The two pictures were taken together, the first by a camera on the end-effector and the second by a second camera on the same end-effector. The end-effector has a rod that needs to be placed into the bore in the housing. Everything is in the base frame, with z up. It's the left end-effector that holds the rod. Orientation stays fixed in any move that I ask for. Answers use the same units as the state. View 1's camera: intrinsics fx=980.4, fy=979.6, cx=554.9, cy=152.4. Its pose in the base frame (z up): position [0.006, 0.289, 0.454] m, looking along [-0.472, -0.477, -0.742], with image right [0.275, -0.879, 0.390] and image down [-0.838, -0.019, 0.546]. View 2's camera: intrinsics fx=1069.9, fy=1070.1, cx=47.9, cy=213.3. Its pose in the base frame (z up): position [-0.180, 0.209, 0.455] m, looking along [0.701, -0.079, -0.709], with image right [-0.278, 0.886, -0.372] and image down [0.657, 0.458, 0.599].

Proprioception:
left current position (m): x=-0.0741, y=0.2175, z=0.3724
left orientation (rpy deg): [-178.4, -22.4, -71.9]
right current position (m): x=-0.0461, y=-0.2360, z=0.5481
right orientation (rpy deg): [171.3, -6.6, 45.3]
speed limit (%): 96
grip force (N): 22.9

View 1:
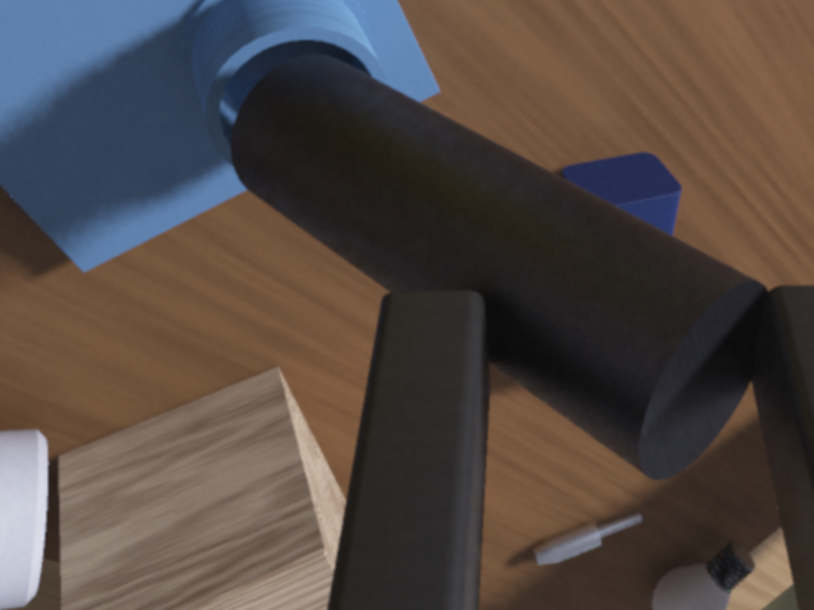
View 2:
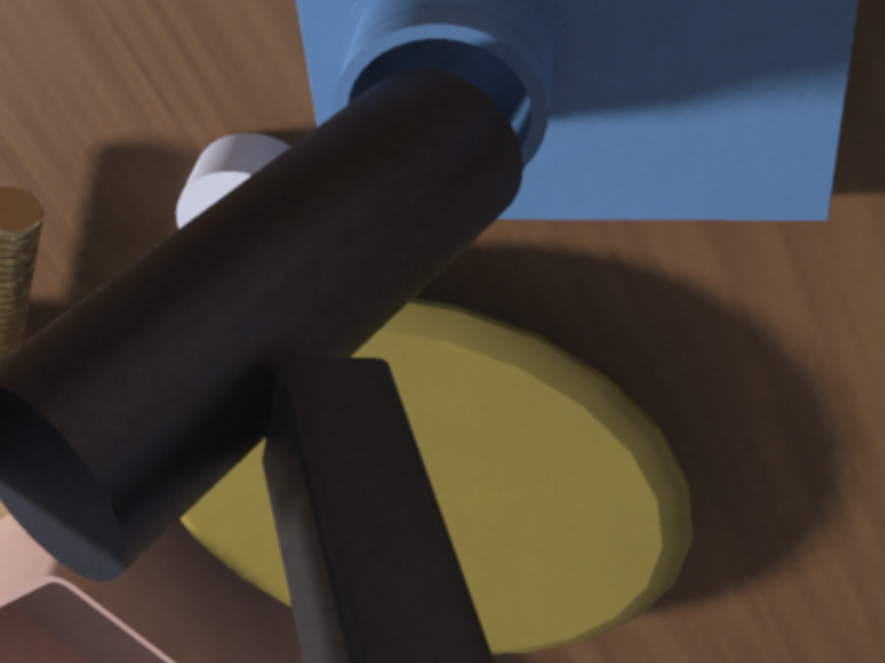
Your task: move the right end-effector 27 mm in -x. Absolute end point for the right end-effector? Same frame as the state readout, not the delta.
x=-0.0731, y=-0.2360, z=0.5481
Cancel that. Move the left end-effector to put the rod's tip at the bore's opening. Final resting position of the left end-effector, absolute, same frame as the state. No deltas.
x=-0.0745, y=0.2161, z=0.3643
